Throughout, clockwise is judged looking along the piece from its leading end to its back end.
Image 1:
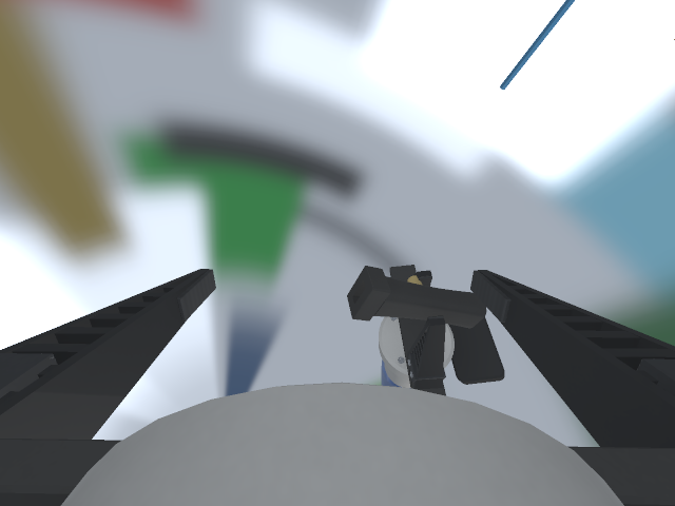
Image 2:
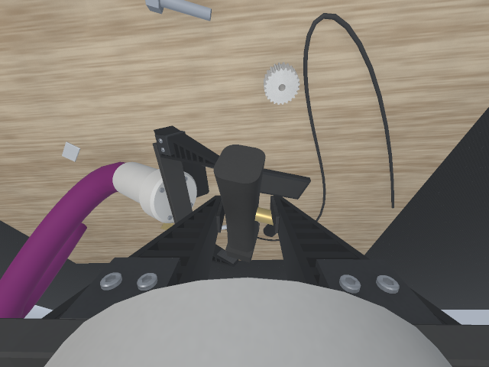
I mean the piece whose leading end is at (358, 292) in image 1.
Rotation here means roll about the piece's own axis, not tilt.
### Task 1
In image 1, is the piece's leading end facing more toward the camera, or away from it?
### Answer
toward
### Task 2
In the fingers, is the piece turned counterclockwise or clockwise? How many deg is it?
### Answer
16° counterclockwise
